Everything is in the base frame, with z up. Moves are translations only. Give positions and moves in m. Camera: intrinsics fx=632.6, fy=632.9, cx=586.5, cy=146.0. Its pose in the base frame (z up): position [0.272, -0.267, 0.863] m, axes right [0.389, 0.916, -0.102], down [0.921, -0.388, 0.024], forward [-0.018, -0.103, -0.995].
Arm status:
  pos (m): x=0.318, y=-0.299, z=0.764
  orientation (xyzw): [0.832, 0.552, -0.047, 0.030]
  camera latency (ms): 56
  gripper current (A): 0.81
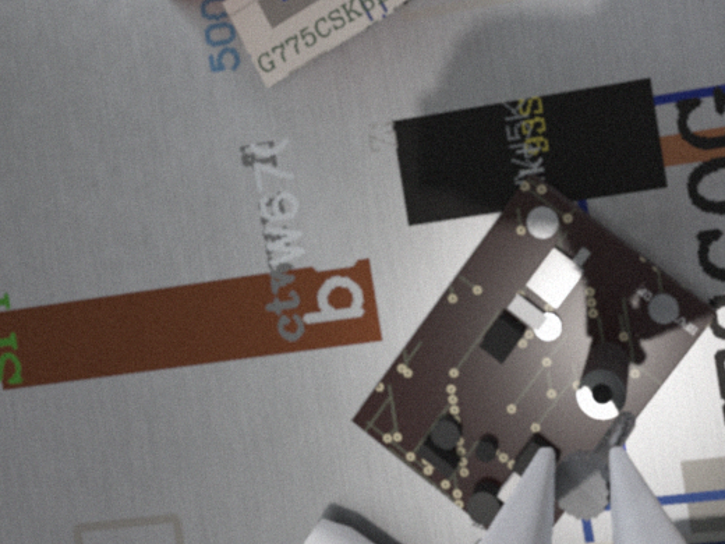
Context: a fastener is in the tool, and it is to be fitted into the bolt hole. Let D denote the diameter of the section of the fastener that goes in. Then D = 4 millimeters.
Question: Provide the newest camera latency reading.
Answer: 56 ms
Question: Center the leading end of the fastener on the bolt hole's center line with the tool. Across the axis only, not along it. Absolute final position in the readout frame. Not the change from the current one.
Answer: x=0.312, y=-0.302, z=0.764
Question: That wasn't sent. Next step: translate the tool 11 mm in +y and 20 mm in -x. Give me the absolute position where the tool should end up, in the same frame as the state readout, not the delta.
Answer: x=0.298, y=-0.288, z=0.764
